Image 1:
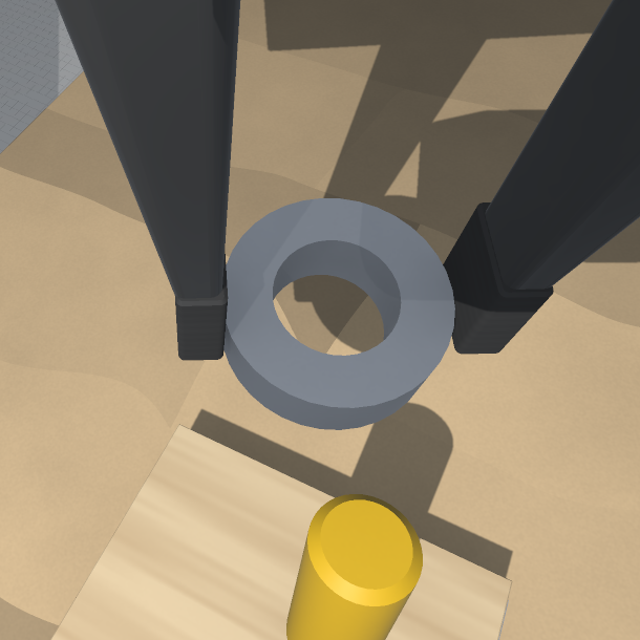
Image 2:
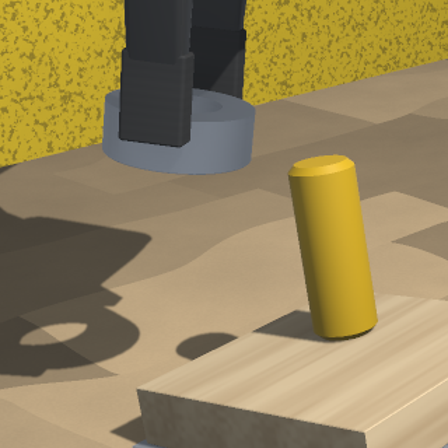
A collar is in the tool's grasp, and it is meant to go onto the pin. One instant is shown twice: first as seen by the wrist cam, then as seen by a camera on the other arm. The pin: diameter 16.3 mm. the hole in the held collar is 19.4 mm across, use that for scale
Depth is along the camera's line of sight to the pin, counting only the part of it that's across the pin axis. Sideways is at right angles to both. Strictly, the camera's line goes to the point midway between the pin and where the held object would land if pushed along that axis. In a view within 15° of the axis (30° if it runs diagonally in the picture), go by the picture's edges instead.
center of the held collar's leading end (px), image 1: [324, 326]
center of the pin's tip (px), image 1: [366, 542]
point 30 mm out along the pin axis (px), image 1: [406, 438]
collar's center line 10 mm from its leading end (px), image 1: [333, 302]
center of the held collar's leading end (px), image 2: [177, 154]
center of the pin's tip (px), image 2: [320, 161]
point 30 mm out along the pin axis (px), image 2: [300, 37]
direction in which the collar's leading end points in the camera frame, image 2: [-0.14, 0.95, 0.27]
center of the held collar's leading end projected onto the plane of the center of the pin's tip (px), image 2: [181, 176]
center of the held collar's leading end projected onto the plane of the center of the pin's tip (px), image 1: [321, 345]
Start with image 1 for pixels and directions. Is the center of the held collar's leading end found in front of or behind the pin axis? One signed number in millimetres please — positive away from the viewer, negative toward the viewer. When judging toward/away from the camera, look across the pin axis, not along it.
+31.4
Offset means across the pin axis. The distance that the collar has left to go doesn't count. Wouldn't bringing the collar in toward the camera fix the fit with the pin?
Yes
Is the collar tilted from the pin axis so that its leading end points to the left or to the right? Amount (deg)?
5 degrees left
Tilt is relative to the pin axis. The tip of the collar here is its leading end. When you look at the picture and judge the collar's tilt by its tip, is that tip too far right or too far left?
The tip is too far left.
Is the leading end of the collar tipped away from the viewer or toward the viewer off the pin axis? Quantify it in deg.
14 degrees away
